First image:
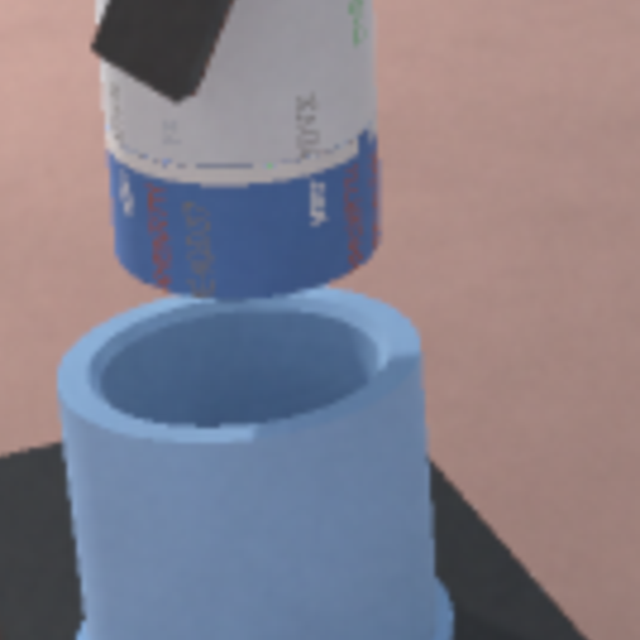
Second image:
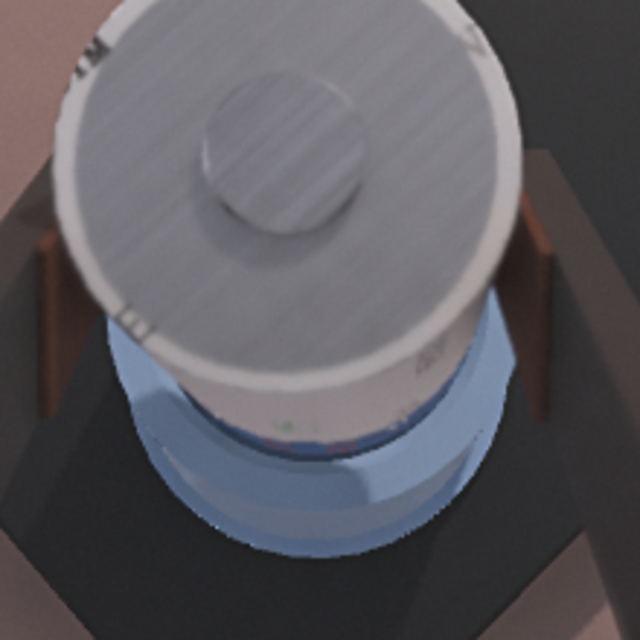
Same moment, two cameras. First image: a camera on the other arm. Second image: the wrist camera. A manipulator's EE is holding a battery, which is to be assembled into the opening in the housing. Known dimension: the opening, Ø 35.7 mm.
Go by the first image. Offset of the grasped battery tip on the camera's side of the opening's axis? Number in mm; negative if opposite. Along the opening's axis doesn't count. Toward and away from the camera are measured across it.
0.8
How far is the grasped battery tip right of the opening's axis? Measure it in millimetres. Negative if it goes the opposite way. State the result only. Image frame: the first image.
2.5
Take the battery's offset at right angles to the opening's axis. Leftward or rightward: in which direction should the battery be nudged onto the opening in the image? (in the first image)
Leftward
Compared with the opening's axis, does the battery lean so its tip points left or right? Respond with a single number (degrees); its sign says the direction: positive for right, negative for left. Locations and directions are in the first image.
-2
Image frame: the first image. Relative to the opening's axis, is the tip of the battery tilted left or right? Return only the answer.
Left
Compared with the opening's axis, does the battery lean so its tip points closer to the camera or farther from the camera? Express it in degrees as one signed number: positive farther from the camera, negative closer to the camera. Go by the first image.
3
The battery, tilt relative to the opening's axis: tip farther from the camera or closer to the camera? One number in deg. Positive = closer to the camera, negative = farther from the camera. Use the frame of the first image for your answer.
-3
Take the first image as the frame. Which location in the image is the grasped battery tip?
[249, 242]
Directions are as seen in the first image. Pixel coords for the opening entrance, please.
[239, 357]
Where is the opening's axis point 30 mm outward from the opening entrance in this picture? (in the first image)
[219, 134]
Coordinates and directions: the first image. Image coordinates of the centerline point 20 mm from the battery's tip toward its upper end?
[240, 92]
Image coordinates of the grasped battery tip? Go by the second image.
[319, 289]
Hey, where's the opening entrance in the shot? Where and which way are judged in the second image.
[315, 296]
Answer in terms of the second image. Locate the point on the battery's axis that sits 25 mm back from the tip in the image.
[308, 246]
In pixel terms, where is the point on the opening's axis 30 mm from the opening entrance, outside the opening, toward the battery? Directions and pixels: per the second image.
[313, 232]
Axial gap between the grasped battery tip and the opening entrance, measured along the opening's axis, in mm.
15.9 mm
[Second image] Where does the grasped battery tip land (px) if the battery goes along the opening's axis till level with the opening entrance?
[319, 319]
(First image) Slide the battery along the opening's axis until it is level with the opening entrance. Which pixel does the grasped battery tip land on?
[259, 357]
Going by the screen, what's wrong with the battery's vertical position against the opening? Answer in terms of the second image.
It's low
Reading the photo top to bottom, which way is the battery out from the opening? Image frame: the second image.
Toward the bottom
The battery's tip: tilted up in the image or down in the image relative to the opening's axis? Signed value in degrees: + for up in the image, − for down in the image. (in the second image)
3
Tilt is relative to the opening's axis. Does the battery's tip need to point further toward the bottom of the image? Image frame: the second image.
Yes
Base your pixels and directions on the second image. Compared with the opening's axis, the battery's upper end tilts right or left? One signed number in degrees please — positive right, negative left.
-2
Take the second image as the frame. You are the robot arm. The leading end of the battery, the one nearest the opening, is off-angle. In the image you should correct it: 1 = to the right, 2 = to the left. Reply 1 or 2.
2
